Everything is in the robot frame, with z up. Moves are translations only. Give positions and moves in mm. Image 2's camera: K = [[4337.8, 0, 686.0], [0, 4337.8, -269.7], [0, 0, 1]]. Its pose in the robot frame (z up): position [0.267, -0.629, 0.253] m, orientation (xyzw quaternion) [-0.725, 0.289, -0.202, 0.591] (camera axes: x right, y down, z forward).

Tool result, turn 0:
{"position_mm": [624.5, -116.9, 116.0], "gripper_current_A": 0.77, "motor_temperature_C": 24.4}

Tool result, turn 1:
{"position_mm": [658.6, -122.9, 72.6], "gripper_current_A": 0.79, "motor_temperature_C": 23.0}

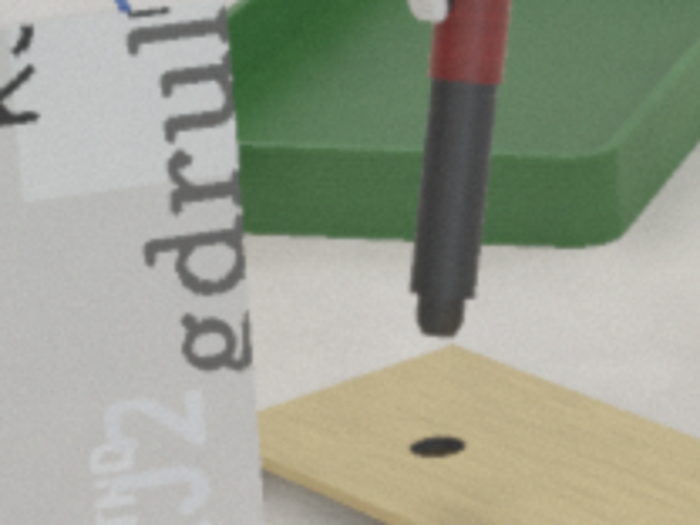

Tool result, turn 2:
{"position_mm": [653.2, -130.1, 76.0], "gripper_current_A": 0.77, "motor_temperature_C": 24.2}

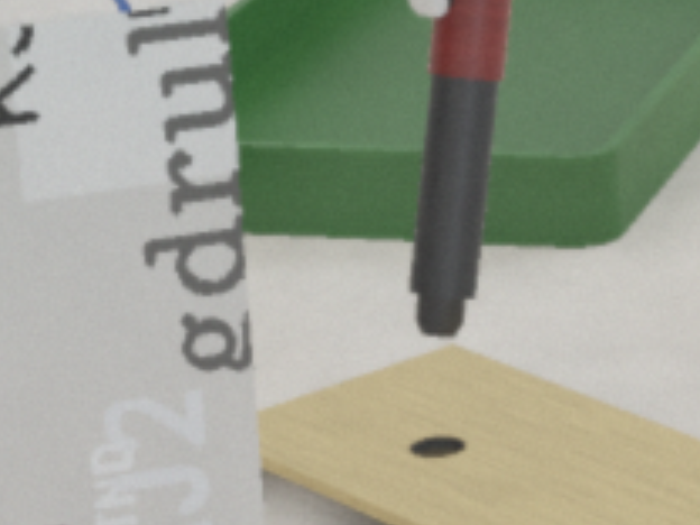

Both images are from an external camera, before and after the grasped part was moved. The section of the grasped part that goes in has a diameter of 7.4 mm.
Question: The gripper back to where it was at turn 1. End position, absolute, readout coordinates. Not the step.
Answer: [658.6, -122.9, 72.6]
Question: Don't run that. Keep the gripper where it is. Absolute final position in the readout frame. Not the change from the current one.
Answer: [653.2, -130.1, 76.0]
